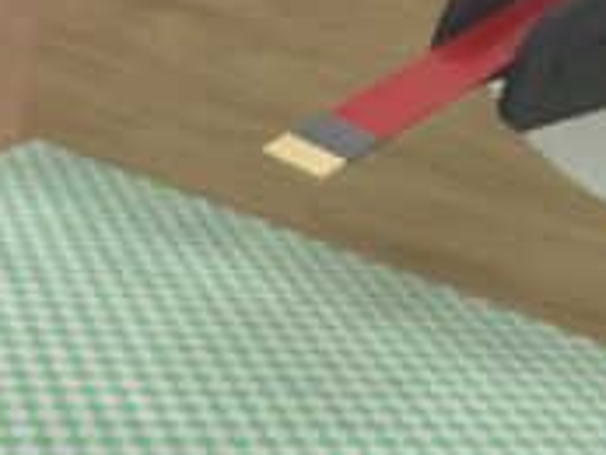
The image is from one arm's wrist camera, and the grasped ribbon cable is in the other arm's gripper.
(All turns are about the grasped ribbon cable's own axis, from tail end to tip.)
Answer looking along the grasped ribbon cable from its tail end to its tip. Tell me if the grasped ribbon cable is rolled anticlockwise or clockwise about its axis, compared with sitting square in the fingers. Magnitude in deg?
clockwise, 11.7 degrees
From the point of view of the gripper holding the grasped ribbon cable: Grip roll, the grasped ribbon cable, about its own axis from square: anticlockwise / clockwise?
clockwise
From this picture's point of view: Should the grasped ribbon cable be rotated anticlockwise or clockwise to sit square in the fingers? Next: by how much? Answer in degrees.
clockwise, 11.7 degrees
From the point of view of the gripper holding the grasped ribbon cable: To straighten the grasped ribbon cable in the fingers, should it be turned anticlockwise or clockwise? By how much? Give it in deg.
anticlockwise, 11.7 degrees
